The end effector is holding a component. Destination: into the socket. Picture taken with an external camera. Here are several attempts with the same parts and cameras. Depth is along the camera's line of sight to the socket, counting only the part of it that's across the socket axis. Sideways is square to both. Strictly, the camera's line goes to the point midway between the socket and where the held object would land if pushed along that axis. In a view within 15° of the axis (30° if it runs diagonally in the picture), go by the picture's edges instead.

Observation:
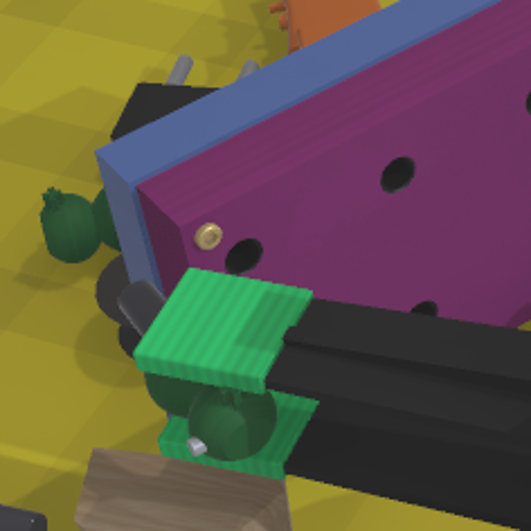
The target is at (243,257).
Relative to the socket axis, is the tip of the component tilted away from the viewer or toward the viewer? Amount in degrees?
5° toward
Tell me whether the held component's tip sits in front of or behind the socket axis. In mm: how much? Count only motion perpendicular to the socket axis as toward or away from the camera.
16.2 mm in front
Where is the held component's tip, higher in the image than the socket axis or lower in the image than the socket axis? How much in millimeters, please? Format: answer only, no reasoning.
21.5 mm lower
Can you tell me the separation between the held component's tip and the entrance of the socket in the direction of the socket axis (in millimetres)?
1.7

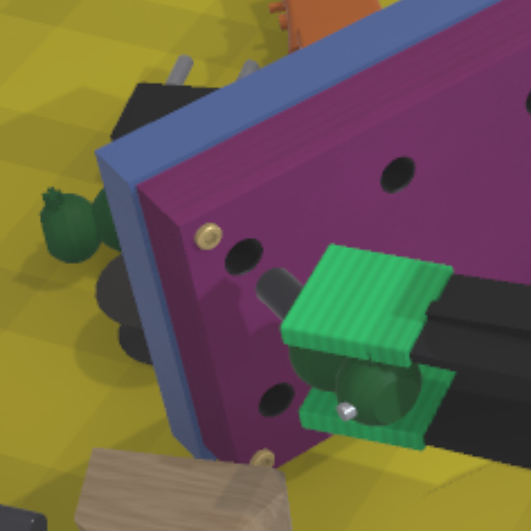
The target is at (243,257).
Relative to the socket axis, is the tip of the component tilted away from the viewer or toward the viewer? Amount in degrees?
0°
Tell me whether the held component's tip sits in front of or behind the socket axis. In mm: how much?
0.0 mm
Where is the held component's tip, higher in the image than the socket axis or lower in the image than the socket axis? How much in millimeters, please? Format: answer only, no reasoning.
0.0 mm
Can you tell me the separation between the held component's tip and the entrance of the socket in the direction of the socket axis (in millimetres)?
11.2

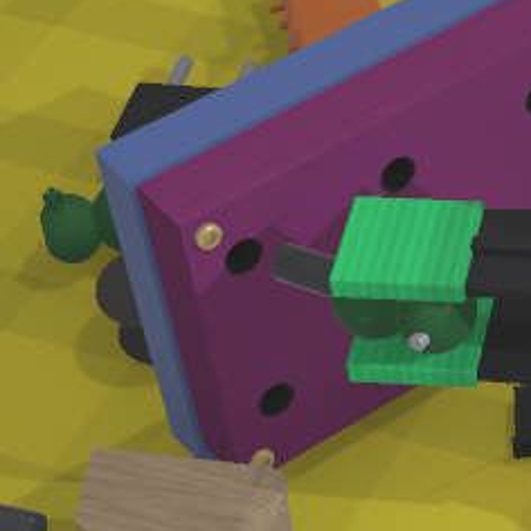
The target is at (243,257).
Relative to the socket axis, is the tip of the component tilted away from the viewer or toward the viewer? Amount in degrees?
4° toward
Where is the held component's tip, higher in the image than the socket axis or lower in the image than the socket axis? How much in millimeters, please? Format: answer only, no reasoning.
5.0 mm higher
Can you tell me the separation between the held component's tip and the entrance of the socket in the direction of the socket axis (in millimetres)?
9.4

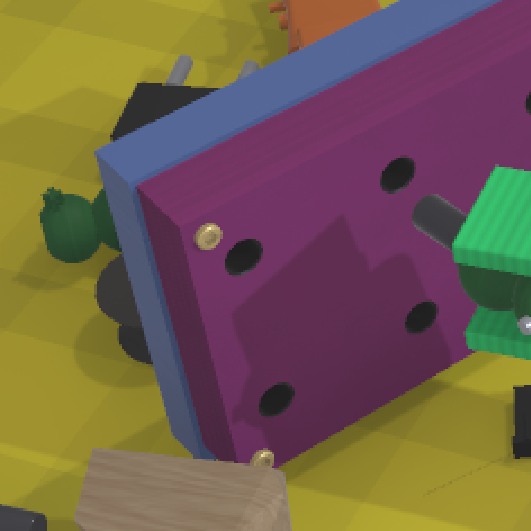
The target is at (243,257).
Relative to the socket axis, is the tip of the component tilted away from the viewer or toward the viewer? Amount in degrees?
3° toward
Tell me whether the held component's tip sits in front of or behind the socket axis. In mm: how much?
7.6 mm behind
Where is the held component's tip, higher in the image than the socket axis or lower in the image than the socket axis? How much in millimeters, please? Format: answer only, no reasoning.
33.6 mm higher
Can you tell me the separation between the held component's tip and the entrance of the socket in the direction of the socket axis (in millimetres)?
22.4

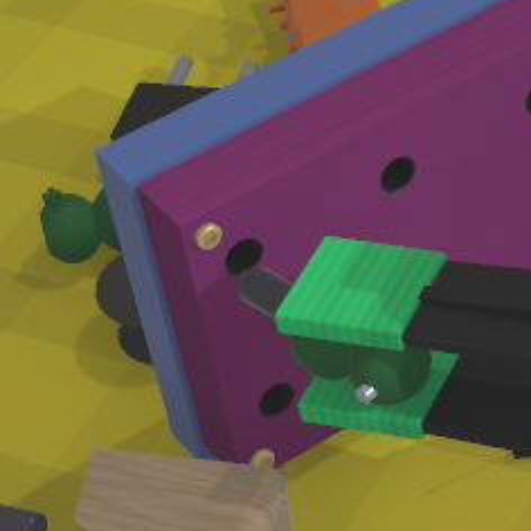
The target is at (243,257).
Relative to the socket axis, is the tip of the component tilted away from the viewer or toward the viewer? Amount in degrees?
5° toward
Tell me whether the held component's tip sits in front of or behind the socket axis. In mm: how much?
1.6 mm in front
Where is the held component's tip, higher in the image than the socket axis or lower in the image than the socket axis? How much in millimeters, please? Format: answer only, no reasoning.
2.7 mm lower
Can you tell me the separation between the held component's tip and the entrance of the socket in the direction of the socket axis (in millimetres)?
8.8

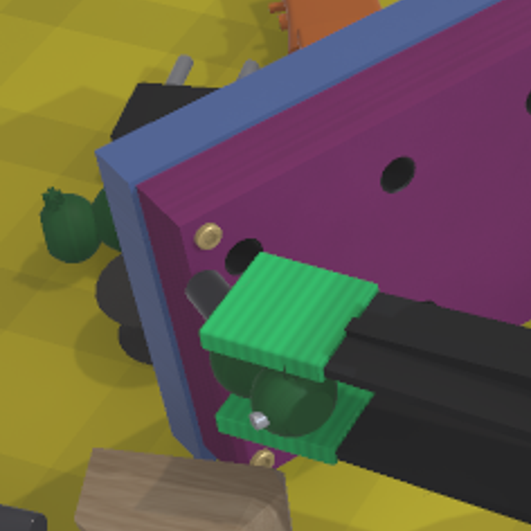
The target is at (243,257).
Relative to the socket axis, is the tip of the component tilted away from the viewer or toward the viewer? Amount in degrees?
1° away
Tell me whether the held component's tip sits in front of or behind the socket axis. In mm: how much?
3.2 mm in front
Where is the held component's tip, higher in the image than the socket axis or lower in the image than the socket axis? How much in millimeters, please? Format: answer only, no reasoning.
10.3 mm lower
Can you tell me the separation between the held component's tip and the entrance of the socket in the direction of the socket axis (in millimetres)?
0.5

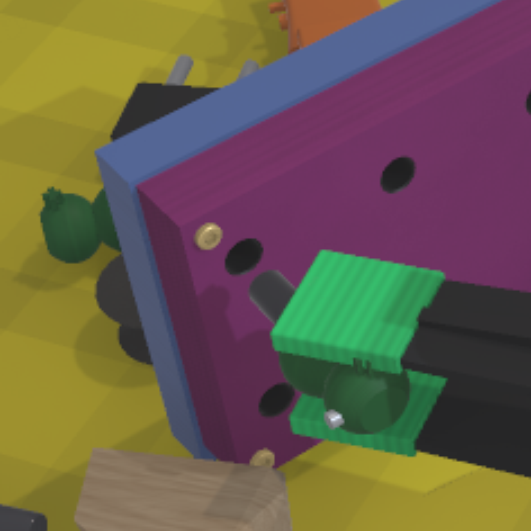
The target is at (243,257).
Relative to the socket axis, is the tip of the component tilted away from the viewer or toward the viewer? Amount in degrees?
0°
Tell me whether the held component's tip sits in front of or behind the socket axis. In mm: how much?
1.9 mm in front
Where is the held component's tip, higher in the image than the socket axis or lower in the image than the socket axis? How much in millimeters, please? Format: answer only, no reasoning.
1.4 mm lower
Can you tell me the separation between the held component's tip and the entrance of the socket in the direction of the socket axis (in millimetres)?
12.1

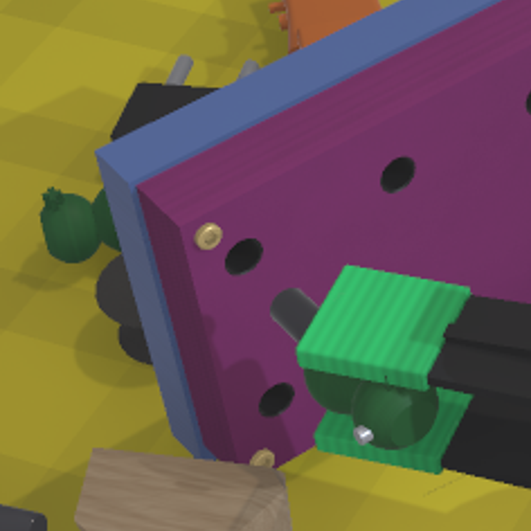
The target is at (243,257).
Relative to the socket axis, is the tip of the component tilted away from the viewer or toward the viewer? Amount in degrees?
0°
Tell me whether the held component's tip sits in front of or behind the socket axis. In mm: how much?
2.5 mm in front
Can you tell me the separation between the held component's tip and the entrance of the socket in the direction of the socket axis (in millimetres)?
20.4
